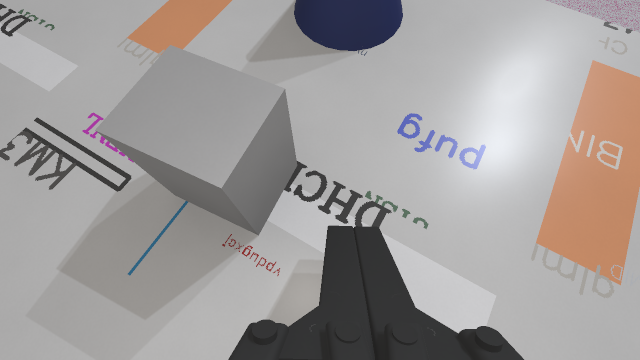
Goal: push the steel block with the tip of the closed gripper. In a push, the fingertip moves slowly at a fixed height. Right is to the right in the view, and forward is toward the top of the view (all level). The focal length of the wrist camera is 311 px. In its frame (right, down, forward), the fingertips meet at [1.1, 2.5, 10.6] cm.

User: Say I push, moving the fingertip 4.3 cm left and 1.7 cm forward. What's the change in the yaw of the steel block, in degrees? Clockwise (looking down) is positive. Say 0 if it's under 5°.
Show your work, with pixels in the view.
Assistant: The push goes from [352, 252] to [230, 204].
In the view, it goes mostly left.
The center of mass is at [219, 151]. Projected to the push's height, it's at [232, 171].
The push's line passes below the center of mass.
Pushing left, below the center of mass, turns it clockwise.
Answer: 29
